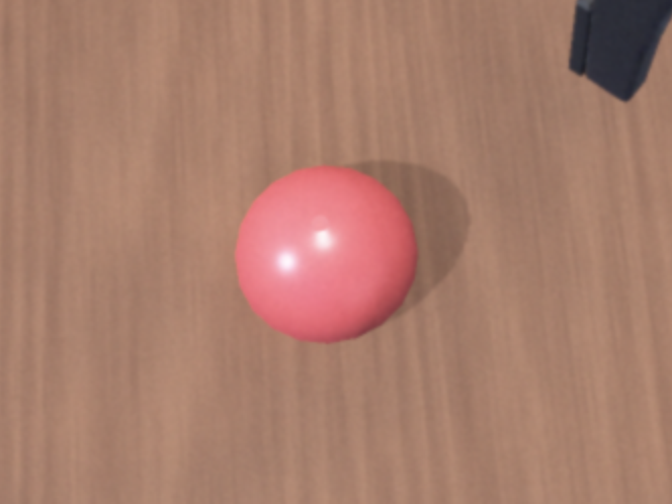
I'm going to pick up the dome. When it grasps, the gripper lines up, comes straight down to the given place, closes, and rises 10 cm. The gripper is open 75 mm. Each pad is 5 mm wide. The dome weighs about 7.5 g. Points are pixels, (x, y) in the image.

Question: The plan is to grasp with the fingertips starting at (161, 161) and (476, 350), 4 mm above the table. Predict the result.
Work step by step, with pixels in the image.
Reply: Way in: clear.
The fingers overlap it by 14 mm from their tips.
Width at the pads: 34 mm
Once gripped, the pads press on it about 15° from head-on.
Weight: about 7.5 g
Center of mass: (324, 244), 2 mm horizontally from the middle of where it's gripped
The pads can hold that.
Answer: It's held firmly, and lifts cleanly.
